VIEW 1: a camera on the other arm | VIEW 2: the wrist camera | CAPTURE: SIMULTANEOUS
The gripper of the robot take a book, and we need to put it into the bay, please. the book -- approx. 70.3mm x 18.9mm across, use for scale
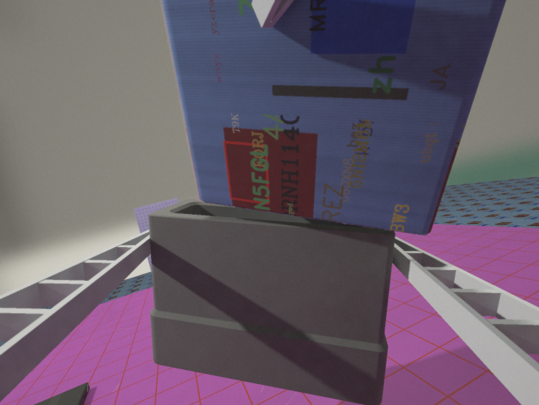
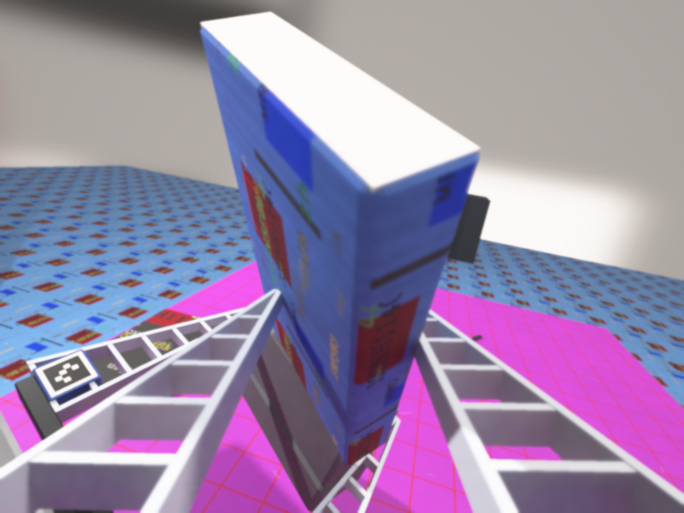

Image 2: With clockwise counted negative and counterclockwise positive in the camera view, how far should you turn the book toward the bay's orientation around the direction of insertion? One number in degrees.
+6°
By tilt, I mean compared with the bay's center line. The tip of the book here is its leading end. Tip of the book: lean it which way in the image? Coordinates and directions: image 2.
Left
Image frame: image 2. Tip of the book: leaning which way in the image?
Right
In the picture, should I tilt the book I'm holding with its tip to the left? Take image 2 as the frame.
Yes
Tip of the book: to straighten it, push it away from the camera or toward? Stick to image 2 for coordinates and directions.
Toward
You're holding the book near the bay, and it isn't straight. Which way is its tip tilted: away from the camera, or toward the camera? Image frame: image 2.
away
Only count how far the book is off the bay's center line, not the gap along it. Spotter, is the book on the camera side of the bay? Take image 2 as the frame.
Yes
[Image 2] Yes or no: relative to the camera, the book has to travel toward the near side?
No
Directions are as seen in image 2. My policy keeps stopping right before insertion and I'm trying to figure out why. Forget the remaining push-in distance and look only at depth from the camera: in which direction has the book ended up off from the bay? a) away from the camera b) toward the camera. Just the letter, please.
b
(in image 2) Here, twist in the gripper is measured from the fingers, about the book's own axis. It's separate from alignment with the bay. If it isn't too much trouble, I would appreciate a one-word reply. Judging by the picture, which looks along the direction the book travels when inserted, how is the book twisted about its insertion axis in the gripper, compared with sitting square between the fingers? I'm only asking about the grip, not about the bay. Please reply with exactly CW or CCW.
CCW
